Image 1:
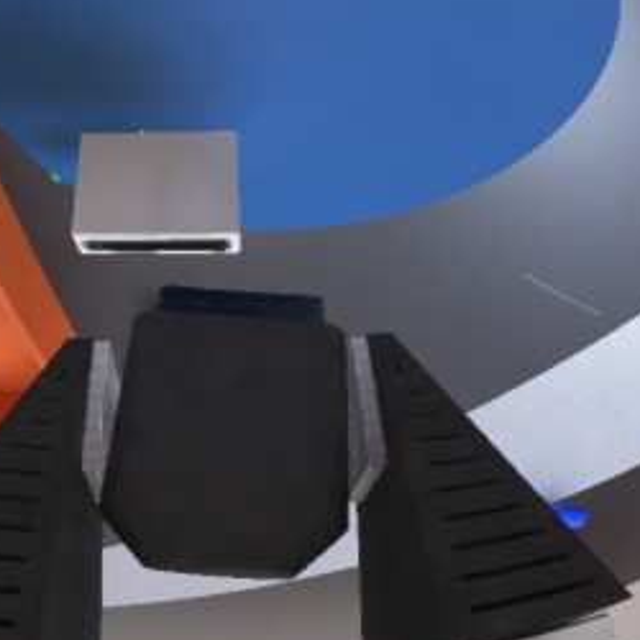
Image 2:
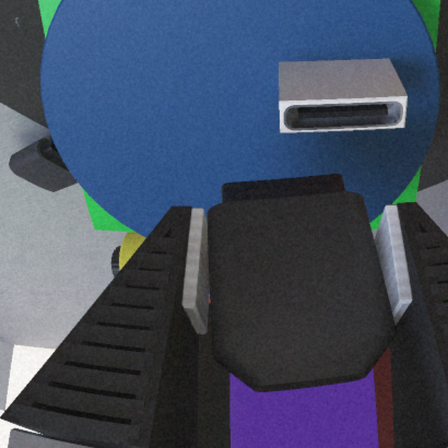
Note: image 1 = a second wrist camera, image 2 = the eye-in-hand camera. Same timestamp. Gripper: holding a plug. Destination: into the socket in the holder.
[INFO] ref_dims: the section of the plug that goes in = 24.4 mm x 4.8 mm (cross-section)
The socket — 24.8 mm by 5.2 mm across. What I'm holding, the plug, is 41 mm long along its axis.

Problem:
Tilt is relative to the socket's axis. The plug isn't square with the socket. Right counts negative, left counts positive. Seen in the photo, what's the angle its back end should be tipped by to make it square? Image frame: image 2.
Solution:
4°
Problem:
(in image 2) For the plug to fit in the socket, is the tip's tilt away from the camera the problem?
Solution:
No
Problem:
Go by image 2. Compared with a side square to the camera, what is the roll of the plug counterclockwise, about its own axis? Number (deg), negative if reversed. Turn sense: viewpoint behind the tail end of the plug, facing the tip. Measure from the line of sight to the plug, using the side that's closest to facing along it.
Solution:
-6
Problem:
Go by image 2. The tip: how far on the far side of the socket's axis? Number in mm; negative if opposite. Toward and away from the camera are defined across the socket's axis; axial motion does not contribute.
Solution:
6.8
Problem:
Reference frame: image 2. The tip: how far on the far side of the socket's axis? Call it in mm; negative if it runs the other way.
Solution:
6.8
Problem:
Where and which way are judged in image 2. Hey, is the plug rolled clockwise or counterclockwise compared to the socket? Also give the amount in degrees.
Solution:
Clockwise, 1°
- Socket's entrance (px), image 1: (156,245)
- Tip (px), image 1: (241,299)
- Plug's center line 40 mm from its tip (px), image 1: (219,566)
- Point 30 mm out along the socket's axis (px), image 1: (153,424)
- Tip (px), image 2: (282,184)
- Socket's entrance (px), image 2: (344,116)
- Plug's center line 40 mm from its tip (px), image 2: (310,379)
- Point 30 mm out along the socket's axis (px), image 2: (365,208)
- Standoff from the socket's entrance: 12.2 mm
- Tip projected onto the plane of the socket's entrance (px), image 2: (281,150)
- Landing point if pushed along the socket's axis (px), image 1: (239,224)
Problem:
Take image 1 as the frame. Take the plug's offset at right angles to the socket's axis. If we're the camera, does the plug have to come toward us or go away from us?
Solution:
away from us
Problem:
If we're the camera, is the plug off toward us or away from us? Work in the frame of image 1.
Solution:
toward us
